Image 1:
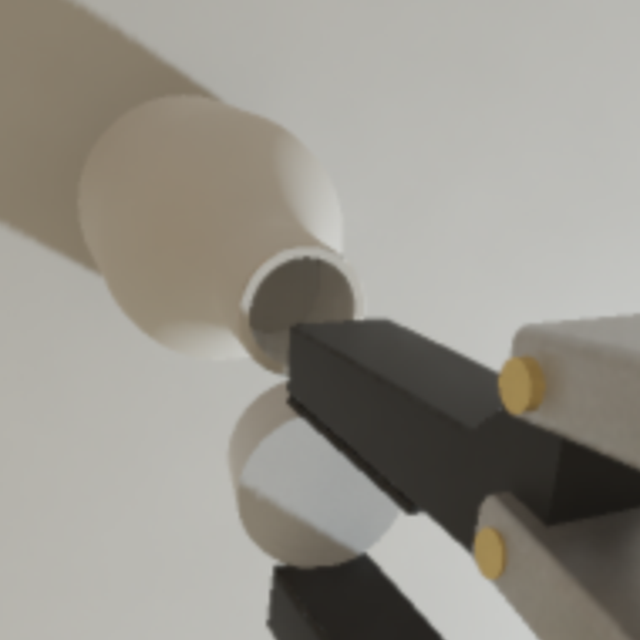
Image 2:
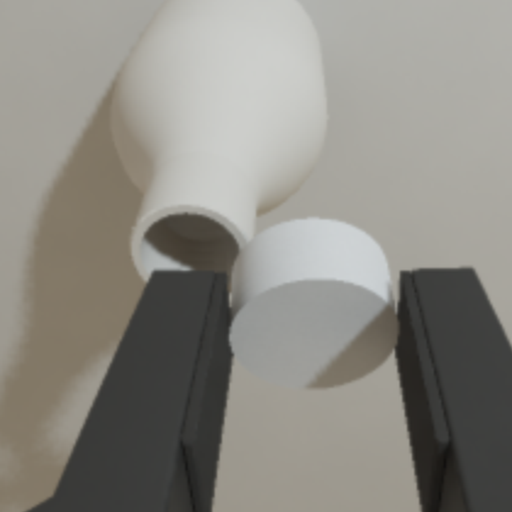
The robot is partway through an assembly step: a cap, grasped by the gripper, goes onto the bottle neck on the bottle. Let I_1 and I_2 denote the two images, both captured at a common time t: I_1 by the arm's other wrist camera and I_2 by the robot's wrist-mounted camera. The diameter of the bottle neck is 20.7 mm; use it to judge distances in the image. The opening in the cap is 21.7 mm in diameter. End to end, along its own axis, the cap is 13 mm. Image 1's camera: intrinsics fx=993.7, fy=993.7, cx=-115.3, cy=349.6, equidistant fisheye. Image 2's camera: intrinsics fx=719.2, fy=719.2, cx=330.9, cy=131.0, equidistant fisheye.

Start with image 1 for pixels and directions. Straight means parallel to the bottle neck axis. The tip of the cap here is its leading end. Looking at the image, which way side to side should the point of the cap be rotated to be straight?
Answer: Left
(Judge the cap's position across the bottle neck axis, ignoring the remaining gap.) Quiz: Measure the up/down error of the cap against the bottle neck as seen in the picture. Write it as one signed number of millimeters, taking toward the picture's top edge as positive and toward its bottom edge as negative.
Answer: -20 mm
